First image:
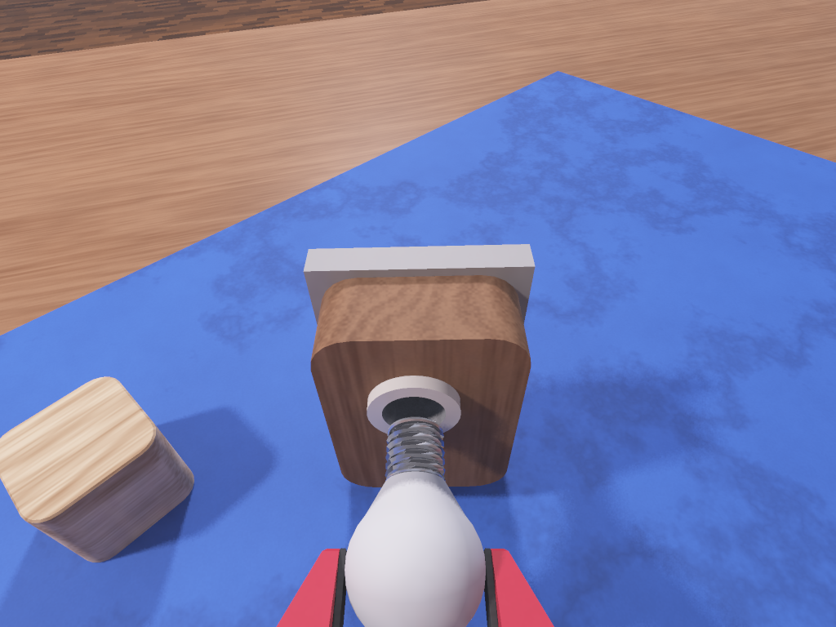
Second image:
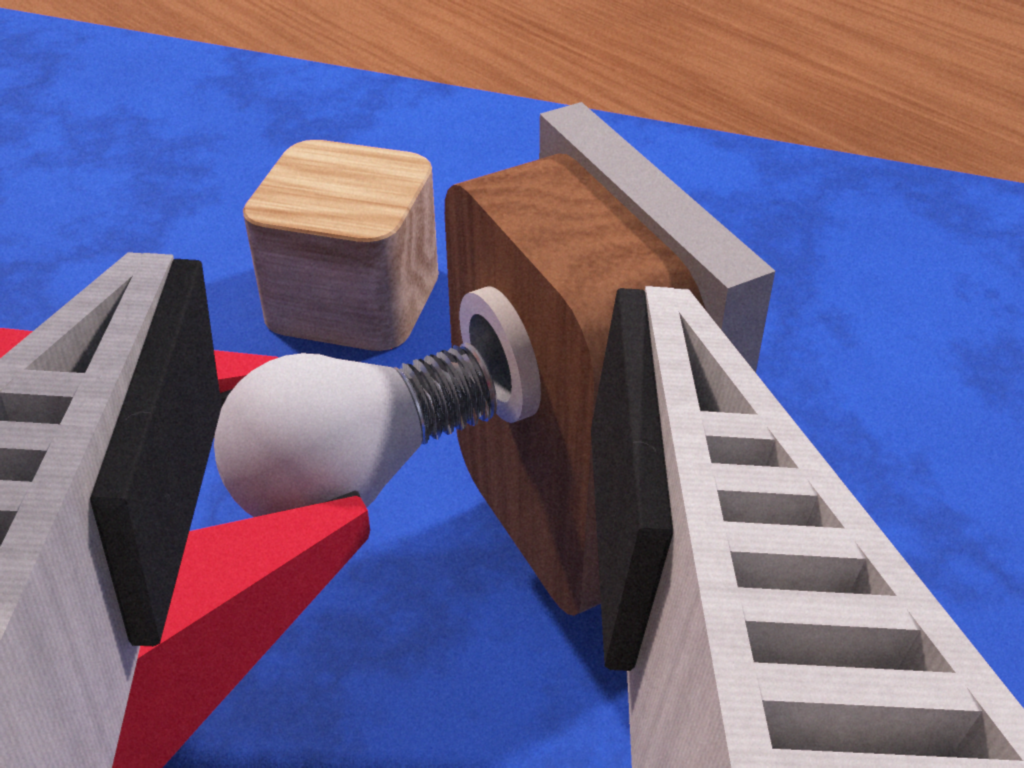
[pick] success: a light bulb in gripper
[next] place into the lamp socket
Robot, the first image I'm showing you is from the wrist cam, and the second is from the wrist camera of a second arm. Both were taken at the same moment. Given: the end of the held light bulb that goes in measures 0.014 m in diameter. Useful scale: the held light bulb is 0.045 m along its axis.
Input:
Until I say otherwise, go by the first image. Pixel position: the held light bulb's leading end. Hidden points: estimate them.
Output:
(415, 430)
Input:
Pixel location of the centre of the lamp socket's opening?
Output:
(413, 414)
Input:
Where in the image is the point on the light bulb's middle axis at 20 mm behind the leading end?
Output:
(415, 512)
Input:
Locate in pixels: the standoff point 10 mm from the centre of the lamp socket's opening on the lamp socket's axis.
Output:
(413, 452)
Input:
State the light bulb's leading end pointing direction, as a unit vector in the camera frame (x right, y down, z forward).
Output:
[0.00, -0.73, 0.68]
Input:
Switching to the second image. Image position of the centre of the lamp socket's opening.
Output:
(489, 358)
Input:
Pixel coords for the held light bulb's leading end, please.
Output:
(479, 379)
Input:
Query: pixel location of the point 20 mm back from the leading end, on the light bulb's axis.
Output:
(369, 419)
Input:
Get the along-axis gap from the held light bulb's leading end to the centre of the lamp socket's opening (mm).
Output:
2
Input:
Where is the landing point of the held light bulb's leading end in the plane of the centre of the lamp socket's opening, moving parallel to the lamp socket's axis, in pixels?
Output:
(490, 376)
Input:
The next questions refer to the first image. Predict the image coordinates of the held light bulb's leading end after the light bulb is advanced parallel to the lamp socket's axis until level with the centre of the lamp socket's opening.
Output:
(415, 423)
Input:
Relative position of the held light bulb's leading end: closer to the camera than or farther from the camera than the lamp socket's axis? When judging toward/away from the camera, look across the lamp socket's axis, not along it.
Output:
farther
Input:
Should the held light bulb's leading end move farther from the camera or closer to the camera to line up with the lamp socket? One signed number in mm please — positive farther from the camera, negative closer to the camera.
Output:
-4
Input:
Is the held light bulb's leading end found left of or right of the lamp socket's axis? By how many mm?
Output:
0 mm
